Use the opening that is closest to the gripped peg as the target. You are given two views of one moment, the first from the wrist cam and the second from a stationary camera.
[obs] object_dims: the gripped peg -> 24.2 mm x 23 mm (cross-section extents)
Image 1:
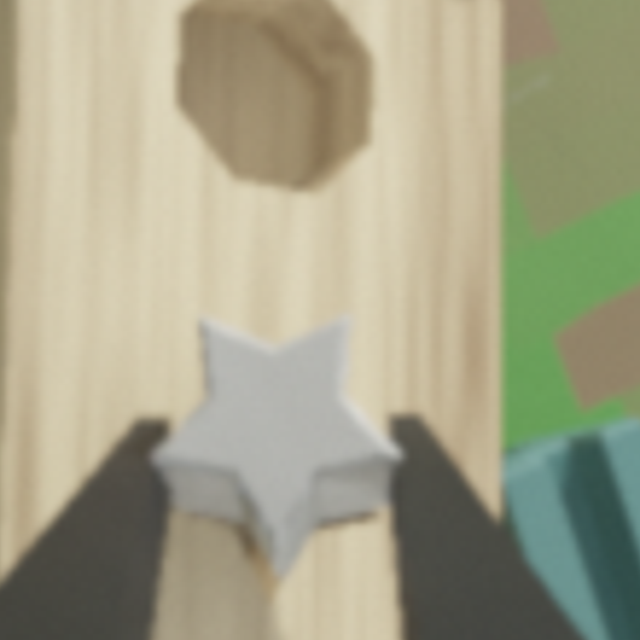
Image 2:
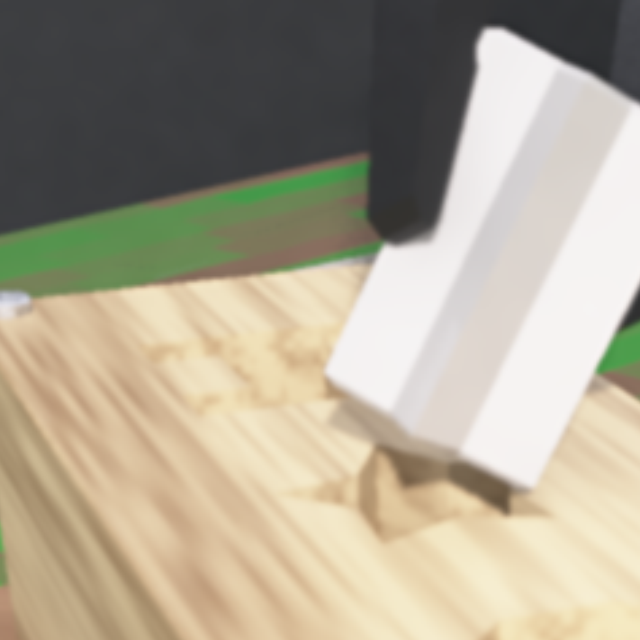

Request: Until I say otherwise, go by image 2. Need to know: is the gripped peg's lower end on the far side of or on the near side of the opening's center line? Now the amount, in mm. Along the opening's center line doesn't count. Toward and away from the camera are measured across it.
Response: far side, 1.6 mm

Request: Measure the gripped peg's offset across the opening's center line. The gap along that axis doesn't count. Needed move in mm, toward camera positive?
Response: 1.6 mm

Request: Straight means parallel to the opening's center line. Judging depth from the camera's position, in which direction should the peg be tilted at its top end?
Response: Toward the camera's position

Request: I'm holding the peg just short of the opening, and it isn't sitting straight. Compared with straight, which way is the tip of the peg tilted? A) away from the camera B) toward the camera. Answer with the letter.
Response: B

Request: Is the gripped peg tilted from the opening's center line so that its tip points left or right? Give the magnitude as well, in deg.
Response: left, 28°

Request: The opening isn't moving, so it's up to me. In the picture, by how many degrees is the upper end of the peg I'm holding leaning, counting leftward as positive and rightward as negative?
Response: -28°
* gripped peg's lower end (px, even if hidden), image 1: (282, 474)
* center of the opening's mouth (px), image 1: (272, 469)
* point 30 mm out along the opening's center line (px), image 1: (407, 439)
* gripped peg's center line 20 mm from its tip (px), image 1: (279, 446)
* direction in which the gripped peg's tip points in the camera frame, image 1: [0.02, 0.18, 0.98]
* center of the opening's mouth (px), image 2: (425, 489)
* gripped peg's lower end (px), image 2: (433, 434)
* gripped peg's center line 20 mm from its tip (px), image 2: (522, 254)
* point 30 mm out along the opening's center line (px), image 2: (417, 190)
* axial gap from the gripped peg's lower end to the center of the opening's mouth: 5.3 mm
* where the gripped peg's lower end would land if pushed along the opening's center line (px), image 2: (434, 484)
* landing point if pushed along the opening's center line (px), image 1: (261, 479)
